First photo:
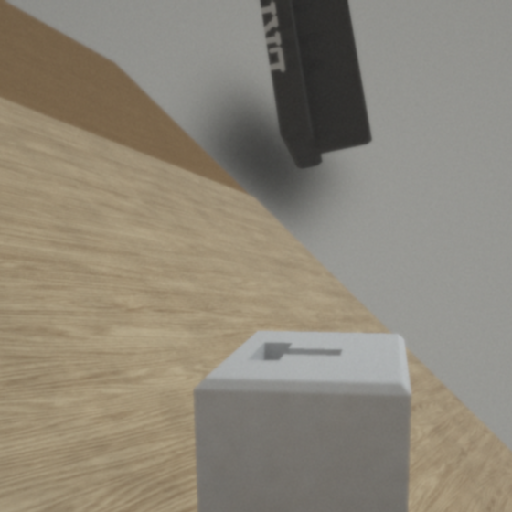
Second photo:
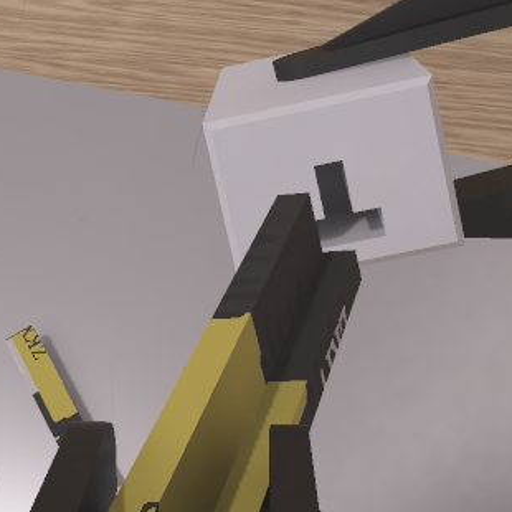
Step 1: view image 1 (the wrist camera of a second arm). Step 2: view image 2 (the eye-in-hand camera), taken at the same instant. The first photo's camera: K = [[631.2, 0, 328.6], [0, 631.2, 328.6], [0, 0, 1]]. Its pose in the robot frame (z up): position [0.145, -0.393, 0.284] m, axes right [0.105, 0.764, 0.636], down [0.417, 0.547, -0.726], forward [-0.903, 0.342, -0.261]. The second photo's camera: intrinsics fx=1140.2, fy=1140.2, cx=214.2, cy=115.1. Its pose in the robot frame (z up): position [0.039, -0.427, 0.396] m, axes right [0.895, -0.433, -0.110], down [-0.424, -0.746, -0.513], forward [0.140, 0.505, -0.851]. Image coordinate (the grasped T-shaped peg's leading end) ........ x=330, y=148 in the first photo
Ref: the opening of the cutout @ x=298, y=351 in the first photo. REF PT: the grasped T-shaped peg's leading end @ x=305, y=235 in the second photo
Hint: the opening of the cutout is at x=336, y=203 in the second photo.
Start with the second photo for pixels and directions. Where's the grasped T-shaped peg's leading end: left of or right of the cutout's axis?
left

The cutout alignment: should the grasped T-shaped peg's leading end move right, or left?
right

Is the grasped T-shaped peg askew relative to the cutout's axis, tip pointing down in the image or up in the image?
up

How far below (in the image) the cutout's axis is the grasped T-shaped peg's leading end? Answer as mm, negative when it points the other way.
-2.7

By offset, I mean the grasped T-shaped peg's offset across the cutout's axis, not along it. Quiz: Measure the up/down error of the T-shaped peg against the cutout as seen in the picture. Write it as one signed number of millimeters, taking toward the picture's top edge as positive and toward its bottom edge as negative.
+2.7 mm

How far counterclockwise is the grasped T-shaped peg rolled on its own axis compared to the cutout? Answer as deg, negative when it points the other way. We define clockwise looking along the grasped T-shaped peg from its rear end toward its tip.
-1

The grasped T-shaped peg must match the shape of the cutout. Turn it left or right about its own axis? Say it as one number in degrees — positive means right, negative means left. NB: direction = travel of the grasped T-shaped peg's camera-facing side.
-1

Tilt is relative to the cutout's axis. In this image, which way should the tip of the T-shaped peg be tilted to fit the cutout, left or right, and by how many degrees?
Left, 14 degrees
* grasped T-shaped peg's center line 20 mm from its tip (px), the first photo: x=308, y=9
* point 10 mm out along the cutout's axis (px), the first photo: x=298, y=276
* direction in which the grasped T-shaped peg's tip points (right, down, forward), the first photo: [0.15, 0.98, -0.13]
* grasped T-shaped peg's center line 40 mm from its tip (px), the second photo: x=195, y=474
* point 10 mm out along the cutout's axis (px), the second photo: x=341, y=222
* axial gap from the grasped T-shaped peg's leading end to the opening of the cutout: 26.4 mm
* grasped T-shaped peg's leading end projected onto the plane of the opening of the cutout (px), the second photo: x=299, y=183
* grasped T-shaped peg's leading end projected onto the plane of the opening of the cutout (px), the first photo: x=330, y=345
